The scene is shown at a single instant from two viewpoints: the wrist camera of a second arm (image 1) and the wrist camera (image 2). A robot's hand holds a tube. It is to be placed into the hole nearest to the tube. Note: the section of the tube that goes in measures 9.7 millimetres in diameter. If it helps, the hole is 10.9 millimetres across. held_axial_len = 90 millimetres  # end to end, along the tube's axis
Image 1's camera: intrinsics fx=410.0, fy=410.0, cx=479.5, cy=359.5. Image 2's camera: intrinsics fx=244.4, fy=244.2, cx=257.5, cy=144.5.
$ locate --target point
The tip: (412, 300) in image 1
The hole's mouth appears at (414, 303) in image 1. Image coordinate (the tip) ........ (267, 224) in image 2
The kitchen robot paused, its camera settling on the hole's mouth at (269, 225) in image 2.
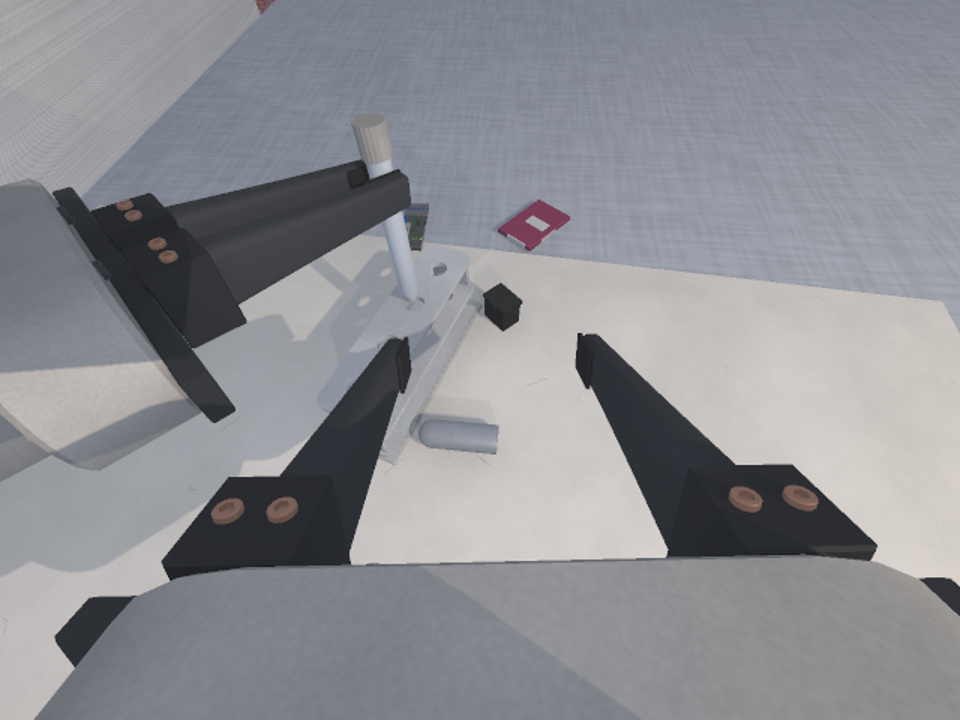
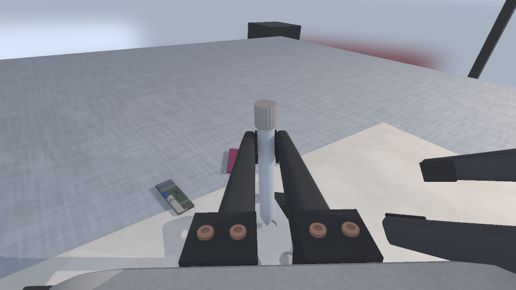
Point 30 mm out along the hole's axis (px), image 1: (400, 260)
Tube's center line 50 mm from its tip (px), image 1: (392, 218)
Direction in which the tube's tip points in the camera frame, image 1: [0.04, 0.60, 0.80]
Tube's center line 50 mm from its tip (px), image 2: (266, 165)
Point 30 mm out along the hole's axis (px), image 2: (269, 194)
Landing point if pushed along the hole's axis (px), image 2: (267, 225)
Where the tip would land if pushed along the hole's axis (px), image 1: (412, 302)
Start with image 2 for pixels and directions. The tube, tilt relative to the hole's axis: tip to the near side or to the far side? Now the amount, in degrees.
Near side, 4°
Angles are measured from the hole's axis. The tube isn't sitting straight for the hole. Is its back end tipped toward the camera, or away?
Away
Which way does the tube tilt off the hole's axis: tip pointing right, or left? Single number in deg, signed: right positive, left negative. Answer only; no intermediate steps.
0
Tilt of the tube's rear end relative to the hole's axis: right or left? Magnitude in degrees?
0°
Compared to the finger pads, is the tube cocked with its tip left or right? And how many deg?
0°
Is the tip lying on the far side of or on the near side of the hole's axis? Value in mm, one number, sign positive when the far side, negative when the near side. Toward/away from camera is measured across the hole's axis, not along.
0.1
